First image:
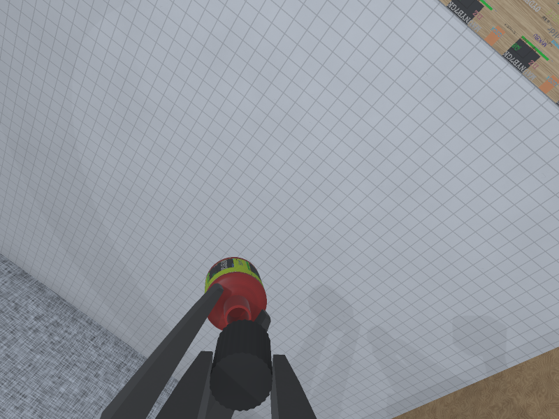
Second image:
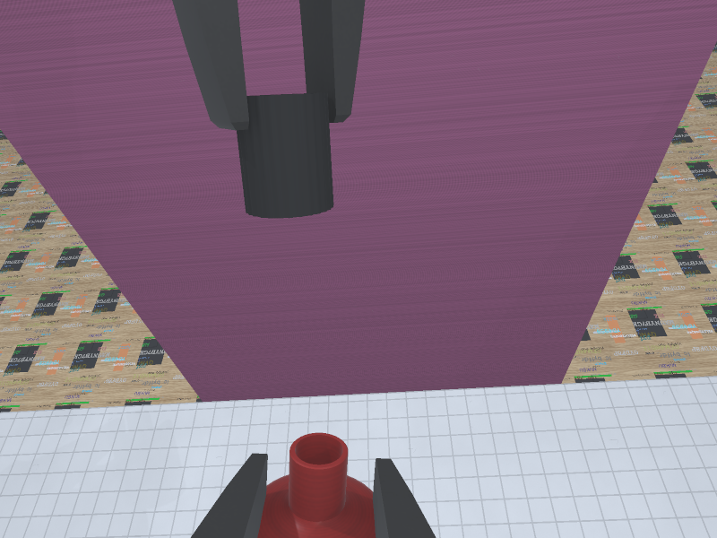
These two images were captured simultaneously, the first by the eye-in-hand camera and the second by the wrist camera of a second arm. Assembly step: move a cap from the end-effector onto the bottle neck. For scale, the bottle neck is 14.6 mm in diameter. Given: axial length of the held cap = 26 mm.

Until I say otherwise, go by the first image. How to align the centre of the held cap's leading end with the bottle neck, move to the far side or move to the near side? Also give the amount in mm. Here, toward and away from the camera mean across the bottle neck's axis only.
far side, 15.2 mm

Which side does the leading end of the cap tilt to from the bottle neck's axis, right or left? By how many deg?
right, 6°

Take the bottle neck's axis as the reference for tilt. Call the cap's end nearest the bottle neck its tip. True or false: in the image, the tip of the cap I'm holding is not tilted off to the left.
True

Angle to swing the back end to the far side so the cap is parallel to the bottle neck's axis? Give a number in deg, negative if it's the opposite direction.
+1

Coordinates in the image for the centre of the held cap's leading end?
[243, 344]

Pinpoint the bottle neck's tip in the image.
[238, 318]

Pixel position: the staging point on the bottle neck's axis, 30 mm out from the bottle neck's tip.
[241, 345]

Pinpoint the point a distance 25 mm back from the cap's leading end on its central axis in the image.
[241, 381]

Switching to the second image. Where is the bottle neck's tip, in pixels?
[319, 449]

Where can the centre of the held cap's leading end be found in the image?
[290, 207]

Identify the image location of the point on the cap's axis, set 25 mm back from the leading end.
[280, 97]

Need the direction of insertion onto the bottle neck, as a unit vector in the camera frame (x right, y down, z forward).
[-0.06, 0.96, 0.28]

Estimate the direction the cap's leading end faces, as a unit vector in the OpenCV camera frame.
[0.04, 0.94, 0.33]

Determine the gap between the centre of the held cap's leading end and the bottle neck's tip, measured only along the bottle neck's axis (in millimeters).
58.1 mm

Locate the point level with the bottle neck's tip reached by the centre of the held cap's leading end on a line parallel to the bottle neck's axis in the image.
[285, 420]

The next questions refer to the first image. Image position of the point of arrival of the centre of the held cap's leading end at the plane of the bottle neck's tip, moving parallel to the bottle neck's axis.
[235, 291]

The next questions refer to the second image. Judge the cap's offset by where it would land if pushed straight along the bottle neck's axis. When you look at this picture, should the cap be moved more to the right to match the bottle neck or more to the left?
right
